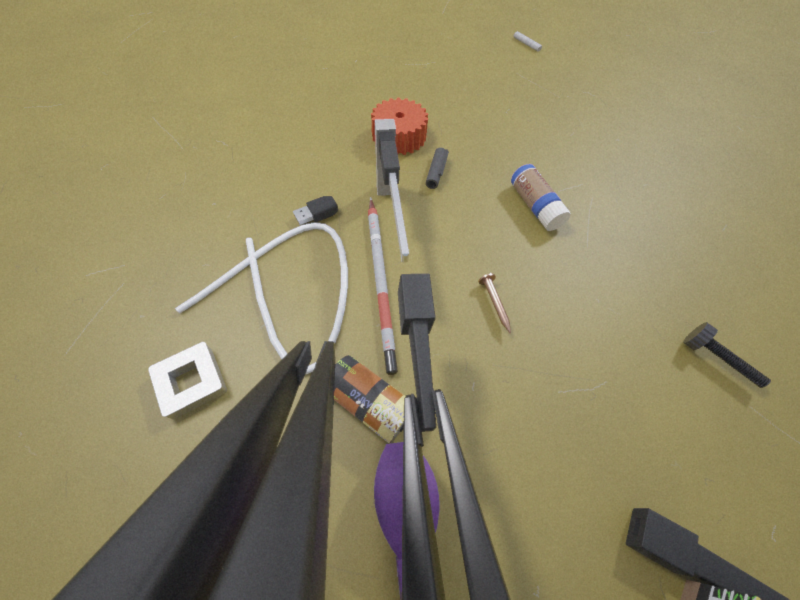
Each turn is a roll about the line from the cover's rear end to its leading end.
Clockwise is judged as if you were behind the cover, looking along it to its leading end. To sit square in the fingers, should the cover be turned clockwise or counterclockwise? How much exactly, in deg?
Counterclockwise, 17 deg
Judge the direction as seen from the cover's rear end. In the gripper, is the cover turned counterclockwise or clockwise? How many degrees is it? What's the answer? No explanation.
Clockwise, 17 deg
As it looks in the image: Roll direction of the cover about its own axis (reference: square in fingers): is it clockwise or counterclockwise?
Clockwise
